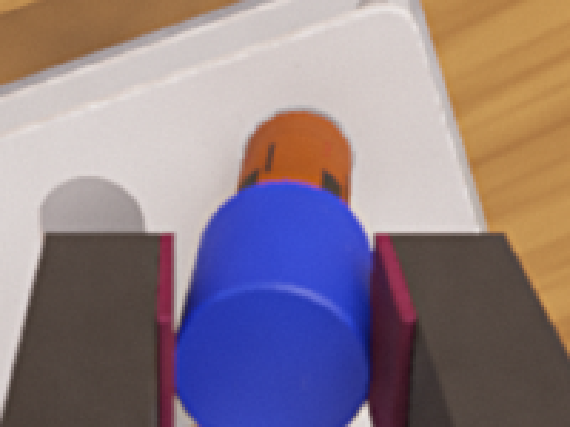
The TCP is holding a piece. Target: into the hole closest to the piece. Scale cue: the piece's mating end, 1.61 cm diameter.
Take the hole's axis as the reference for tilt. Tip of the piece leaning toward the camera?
Yes
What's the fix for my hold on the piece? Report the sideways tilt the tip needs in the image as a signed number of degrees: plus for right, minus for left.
-4°
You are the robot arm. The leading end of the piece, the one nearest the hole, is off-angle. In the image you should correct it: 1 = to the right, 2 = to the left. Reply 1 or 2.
2
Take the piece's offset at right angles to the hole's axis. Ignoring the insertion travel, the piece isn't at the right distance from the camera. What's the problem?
It's too close to the camera.
